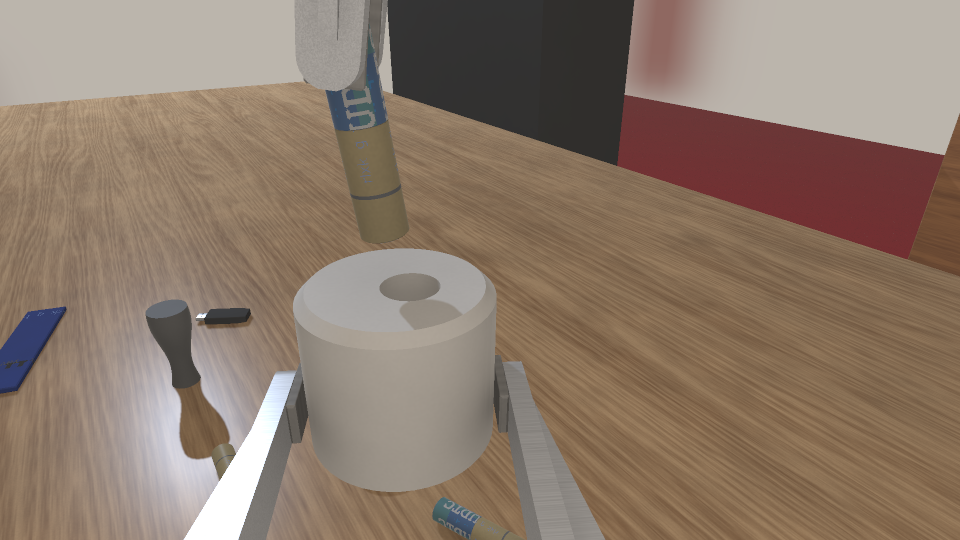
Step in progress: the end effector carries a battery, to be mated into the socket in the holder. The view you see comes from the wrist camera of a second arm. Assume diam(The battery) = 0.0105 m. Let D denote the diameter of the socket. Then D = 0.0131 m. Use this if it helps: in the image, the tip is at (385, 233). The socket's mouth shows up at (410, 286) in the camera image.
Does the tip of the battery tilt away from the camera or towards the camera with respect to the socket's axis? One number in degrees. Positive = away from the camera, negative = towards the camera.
1.7
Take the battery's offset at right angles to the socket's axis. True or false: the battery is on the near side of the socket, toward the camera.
False
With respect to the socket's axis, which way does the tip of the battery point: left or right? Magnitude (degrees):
7.9° right
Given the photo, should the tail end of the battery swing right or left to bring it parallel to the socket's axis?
Right
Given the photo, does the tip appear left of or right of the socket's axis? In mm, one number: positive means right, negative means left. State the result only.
-5
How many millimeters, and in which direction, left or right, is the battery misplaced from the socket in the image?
5 mm, left
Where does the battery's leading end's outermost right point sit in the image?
(408, 229)
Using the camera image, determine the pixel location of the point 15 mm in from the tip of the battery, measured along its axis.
(370, 166)
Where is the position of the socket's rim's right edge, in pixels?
(440, 284)
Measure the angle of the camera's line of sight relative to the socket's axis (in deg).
62.6
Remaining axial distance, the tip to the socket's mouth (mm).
11 mm
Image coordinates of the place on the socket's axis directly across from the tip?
(408, 241)
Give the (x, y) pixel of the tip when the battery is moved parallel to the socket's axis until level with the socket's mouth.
(388, 278)
